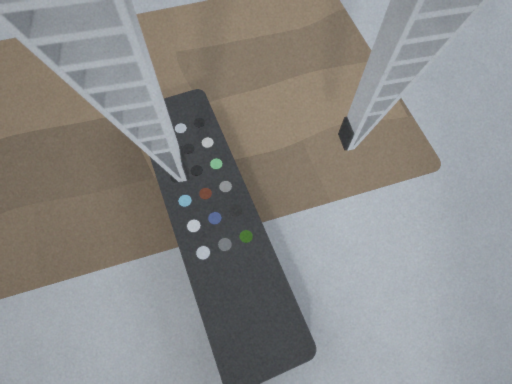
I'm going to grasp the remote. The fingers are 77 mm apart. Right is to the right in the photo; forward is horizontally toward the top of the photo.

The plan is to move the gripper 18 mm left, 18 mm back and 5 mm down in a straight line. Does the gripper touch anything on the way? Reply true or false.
false
